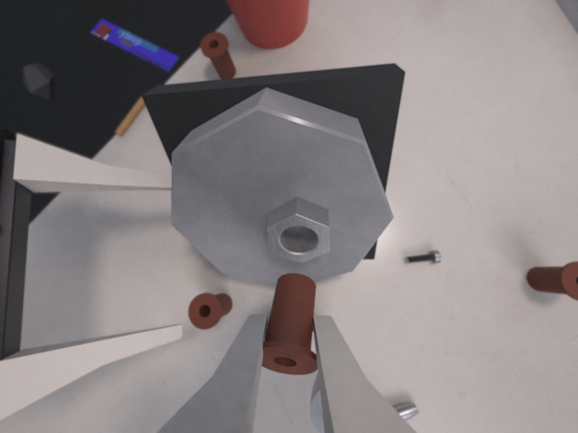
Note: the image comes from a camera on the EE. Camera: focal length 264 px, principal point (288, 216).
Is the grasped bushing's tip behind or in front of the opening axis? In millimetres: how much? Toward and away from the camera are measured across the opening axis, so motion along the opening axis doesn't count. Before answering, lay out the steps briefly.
Tip at (296, 285), opening at (298, 241)
Gap along the axis ≈ 25.2 mm
Pushed straight in, it lands at (298, 243)
Its miss has a component of 2.7 px away from the viewer
Scale that way ≈ 1.38 px/mm
Offset = 2.7 / 1.38 = 2.0 mm
So: 2.0 mm behind
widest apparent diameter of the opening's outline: 38 px
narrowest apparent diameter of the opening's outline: 27 px
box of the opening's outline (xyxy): [279, 227, 317, 253]
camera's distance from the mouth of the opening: 13.5 cm
